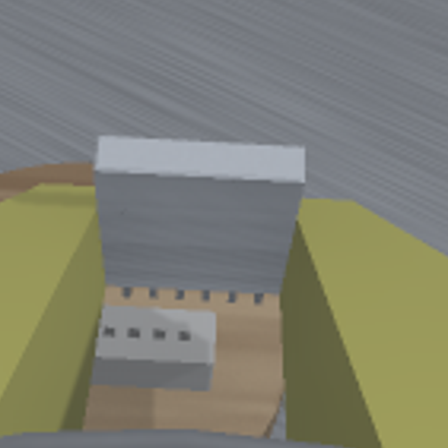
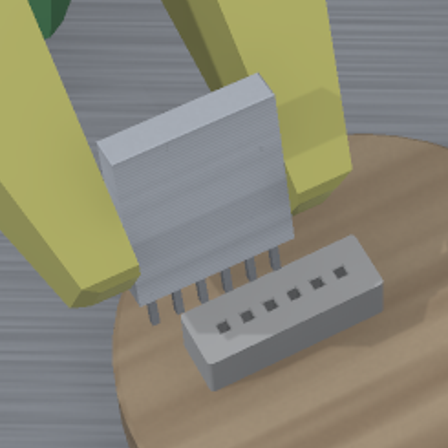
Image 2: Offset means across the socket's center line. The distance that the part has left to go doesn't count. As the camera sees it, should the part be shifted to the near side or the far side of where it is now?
the far side
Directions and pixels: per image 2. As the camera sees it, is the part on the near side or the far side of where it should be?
the near side
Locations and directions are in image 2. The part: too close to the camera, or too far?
Too close
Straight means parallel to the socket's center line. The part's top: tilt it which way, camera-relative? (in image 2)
Toward the camera.
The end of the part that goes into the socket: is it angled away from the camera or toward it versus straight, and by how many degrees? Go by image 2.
Toward the camera, 10°
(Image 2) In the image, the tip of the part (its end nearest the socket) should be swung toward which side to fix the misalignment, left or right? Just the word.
left
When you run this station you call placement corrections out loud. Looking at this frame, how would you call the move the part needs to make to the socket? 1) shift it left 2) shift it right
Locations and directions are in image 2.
2
